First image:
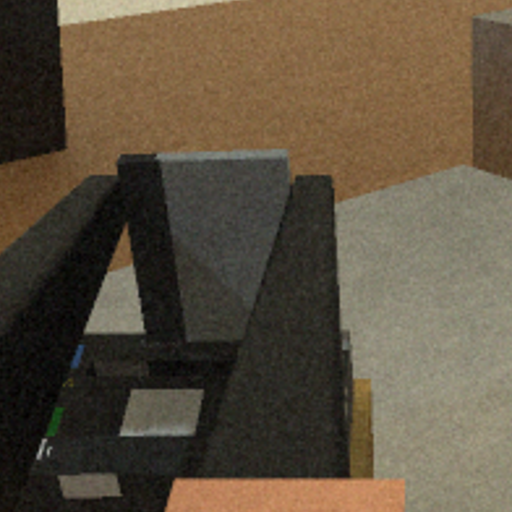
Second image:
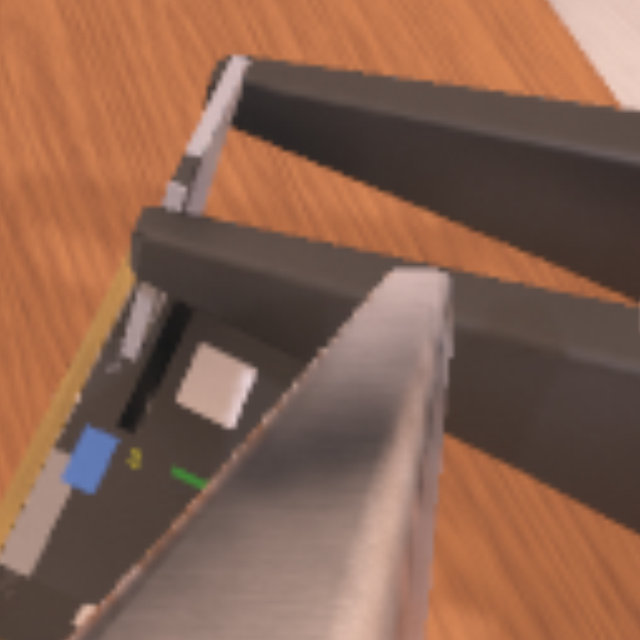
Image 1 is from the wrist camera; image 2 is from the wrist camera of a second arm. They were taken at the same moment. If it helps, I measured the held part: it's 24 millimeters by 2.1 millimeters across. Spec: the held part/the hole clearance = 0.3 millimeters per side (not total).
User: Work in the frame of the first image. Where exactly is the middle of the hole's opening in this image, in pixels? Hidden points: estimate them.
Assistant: x=169, y=368
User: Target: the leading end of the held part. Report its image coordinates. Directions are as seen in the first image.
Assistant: x=227, y=336
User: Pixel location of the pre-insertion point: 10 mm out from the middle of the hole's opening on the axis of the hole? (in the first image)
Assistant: x=160, y=321
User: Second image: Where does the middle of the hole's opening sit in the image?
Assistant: x=159, y=360
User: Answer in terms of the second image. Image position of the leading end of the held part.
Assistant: x=159, y=291
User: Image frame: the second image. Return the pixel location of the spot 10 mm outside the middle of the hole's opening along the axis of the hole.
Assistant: x=185, y=314
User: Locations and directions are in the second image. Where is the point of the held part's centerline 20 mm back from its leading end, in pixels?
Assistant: x=190, y=187
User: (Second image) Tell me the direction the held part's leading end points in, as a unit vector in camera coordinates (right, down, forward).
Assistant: [-0.30, 0.65, 0.70]
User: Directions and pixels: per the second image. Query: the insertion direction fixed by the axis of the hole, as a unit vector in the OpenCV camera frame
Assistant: [-0.43, 0.61, 0.66]
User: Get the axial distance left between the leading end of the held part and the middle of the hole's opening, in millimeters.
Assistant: 2.4
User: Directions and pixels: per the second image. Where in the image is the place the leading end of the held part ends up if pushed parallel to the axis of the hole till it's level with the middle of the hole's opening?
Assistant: x=153, y=302
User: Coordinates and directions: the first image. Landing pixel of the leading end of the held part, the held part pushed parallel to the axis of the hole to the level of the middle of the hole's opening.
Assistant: x=228, y=347
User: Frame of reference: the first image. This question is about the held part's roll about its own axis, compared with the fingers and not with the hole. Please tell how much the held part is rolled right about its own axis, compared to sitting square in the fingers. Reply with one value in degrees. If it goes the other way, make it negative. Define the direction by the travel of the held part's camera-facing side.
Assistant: 0
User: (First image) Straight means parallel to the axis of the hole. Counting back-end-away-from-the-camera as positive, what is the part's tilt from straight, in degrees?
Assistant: 8 degrees
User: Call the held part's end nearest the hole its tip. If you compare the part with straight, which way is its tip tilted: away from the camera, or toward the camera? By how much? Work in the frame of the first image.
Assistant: Toward the camera, 8 degrees
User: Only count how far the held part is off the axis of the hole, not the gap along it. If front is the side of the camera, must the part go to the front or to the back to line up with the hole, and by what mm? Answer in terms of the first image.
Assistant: To the front, 1.2 mm.
